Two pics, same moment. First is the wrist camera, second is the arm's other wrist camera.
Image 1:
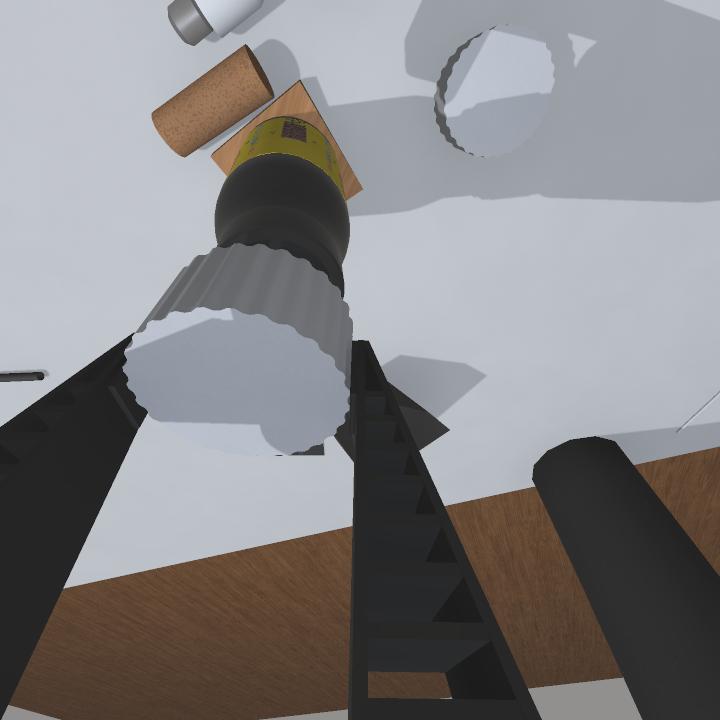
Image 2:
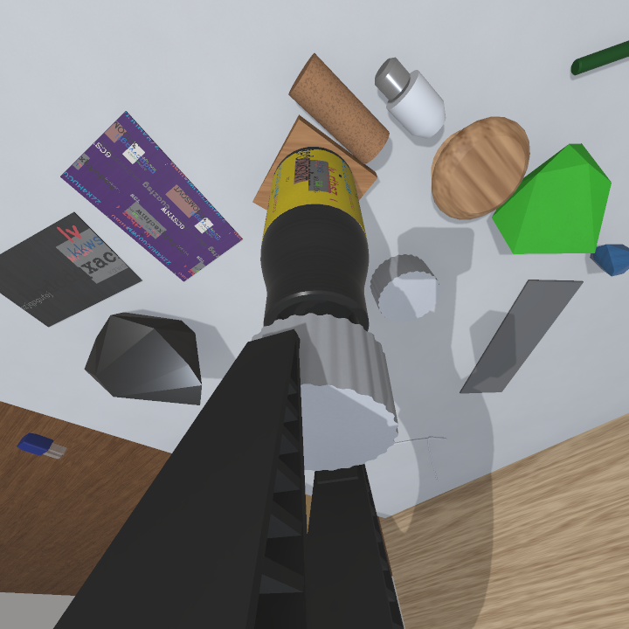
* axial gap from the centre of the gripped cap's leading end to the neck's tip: 16.7 mm
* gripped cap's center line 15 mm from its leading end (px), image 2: (313, 406)
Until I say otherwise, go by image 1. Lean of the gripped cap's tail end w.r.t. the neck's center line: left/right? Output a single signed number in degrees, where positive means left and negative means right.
7
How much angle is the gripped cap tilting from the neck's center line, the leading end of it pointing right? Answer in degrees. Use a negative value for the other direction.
7
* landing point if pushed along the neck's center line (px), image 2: (314, 326)
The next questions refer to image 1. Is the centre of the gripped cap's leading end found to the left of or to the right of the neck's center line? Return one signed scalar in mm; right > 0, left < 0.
-2.5
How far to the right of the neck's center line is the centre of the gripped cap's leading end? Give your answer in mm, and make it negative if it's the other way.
-2.5
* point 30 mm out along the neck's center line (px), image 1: (271, 363)
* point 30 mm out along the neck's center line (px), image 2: (317, 407)
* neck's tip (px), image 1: (278, 291)
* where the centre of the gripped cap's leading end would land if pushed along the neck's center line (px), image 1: (269, 291)
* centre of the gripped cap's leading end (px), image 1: (264, 327)
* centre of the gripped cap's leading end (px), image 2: (314, 365)
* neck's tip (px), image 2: (316, 330)
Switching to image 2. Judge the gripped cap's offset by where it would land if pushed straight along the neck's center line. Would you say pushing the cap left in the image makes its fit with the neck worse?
Yes
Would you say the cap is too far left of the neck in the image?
Yes
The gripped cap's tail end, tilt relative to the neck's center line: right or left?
left
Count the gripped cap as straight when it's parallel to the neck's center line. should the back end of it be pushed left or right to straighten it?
right
